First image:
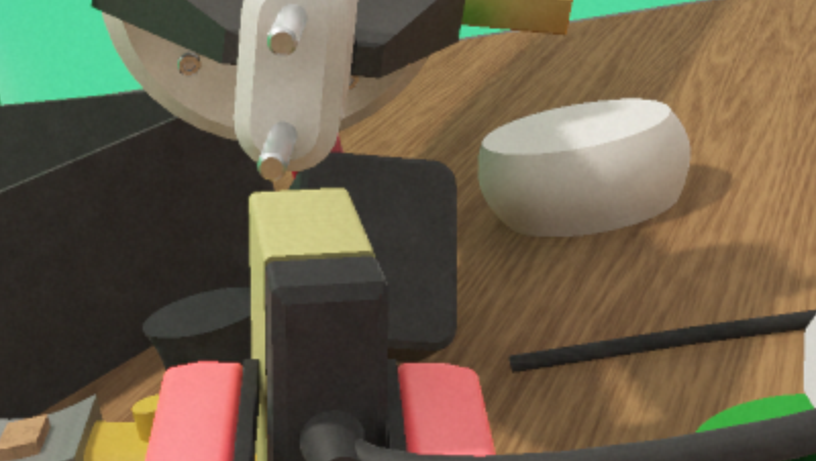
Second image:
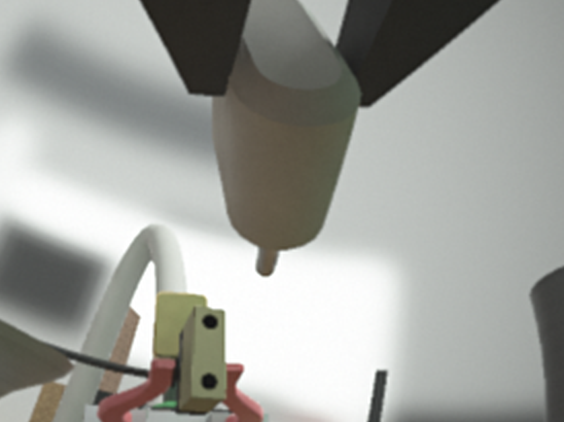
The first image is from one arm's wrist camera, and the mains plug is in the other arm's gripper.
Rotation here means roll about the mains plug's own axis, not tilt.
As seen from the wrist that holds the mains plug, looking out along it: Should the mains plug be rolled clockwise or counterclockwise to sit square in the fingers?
Counterclockwise
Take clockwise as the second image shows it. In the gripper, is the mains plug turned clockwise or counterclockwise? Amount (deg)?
Clockwise, 2.5 degrees
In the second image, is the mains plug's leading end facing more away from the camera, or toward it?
Away
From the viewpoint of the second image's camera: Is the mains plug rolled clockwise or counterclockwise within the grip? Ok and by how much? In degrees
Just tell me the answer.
Clockwise, 2.5 degrees
